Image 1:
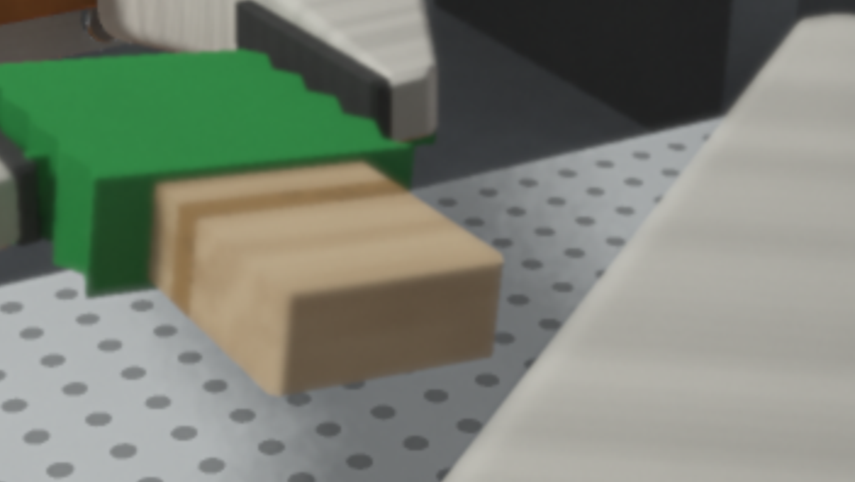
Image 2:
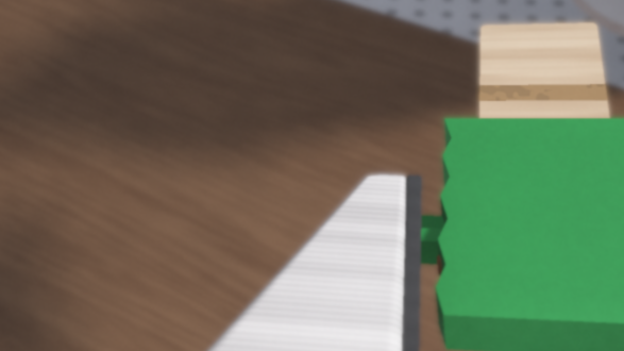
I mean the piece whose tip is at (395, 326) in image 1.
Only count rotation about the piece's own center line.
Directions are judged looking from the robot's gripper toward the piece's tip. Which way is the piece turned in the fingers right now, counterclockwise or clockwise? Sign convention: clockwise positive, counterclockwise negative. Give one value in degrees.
-8

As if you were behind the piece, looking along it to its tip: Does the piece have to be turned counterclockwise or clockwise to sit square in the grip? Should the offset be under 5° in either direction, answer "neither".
clockwise

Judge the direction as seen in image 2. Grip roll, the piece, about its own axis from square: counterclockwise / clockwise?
counterclockwise
